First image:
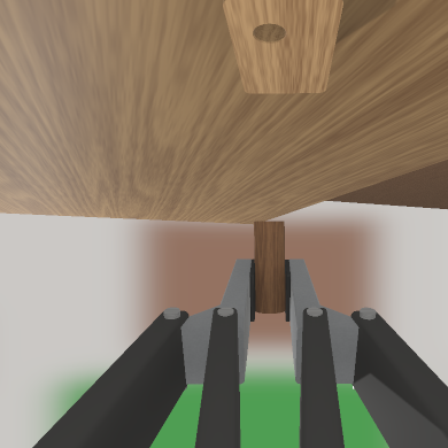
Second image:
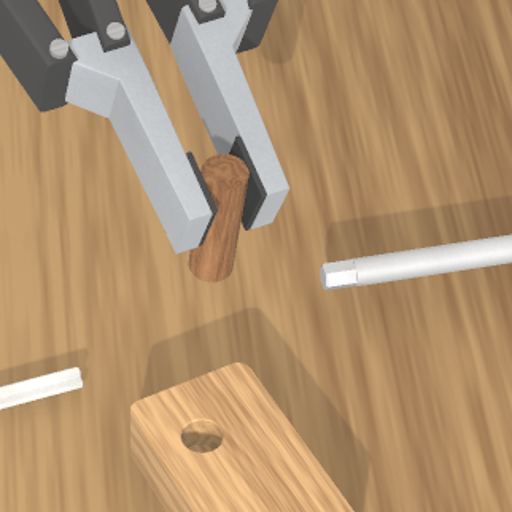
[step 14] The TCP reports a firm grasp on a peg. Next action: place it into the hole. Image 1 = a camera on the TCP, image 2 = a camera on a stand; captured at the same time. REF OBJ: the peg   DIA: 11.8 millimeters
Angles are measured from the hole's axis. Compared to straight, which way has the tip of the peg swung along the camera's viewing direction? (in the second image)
Away from the camera
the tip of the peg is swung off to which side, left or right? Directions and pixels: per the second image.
left
